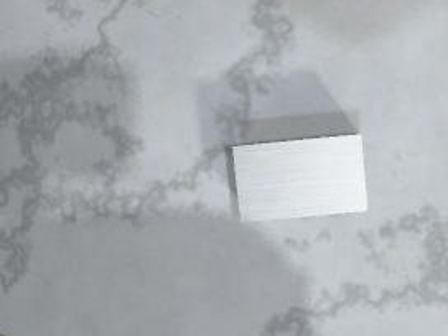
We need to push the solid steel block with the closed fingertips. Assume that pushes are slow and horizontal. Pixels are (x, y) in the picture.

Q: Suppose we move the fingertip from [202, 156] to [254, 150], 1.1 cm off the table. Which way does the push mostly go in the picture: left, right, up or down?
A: right

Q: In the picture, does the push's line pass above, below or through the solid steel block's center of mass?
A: Above it

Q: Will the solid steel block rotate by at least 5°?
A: Yes.
